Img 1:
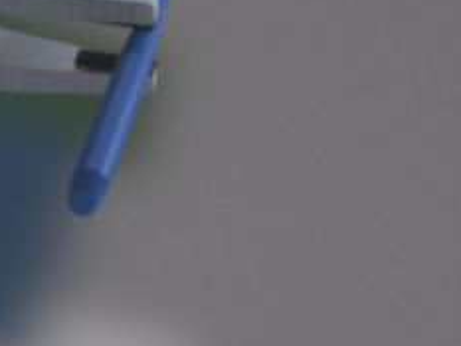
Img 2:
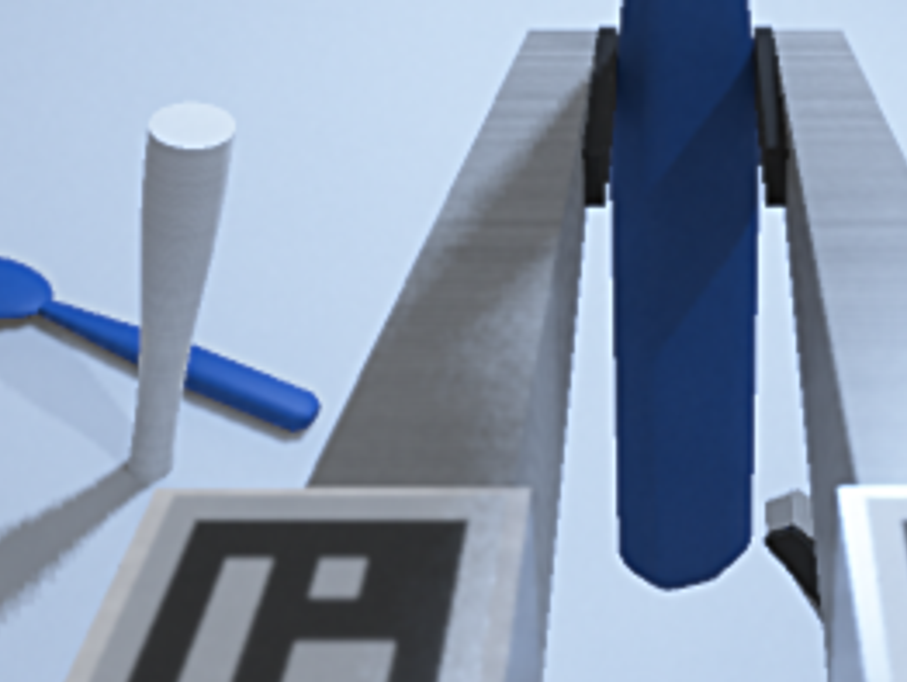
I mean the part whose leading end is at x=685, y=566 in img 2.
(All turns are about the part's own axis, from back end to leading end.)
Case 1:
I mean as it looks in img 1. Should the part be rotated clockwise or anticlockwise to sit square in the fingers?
anticlockwise

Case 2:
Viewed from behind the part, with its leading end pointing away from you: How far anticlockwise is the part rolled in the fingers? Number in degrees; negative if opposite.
17

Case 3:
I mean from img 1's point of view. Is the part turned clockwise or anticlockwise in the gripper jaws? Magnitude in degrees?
17 degrees clockwise

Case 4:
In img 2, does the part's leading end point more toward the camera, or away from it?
away
